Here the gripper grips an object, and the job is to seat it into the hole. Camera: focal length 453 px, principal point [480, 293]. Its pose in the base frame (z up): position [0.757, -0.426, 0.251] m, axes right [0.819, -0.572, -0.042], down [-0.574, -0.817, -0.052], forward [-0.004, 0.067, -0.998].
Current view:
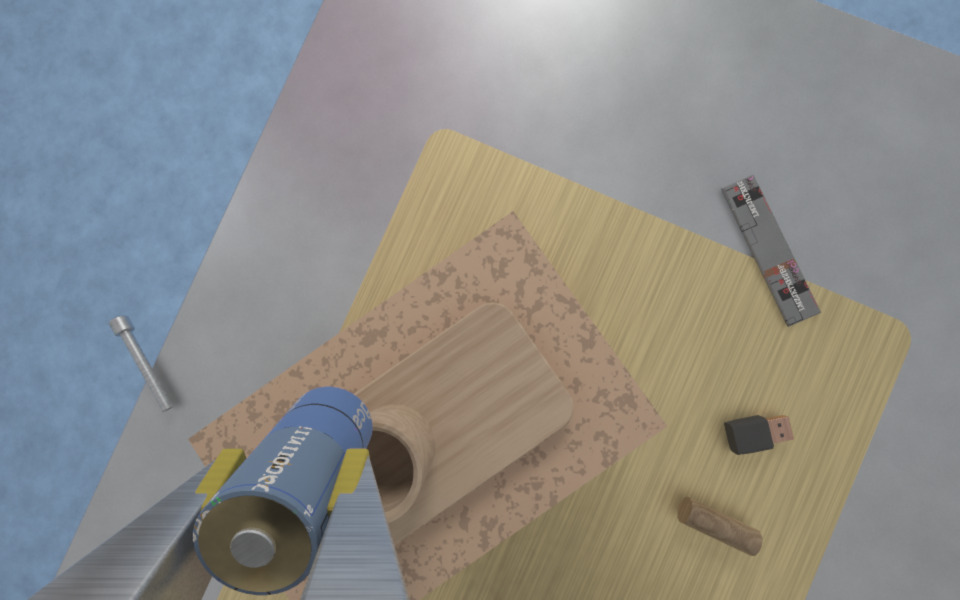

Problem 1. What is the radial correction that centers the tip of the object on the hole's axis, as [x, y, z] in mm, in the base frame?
[-2.3, -21.0, 0.0]
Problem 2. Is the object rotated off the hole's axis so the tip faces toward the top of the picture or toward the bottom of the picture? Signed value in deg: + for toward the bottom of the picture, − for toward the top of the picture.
-15.8
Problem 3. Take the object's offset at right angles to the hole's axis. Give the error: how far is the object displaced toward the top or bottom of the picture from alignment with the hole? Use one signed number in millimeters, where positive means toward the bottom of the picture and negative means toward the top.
-18.5 mm
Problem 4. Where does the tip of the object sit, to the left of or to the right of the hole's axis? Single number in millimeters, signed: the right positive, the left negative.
-10.1
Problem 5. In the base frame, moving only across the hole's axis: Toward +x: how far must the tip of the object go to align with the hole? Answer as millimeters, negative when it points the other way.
-2.3
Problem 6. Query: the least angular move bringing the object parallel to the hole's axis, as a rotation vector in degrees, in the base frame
[-14, 7, 0]
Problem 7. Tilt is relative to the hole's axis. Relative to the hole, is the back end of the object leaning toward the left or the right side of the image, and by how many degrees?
Toward the right side, 2.3 degrees
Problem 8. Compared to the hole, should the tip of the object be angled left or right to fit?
Right.
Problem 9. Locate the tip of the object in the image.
[331, 424]
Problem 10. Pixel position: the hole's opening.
[371, 473]
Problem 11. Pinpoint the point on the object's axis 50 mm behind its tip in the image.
[254, 545]
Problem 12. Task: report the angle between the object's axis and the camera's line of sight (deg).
33.4 degrees
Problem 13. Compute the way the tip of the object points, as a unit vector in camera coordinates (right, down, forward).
[0.00, -0.22, 0.98]
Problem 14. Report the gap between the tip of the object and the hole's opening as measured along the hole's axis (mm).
9.9 mm
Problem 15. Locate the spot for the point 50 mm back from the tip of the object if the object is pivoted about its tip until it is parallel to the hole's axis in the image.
[241, 481]
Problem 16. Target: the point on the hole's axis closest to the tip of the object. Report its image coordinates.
[362, 484]
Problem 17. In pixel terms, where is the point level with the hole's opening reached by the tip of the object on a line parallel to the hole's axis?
[342, 417]
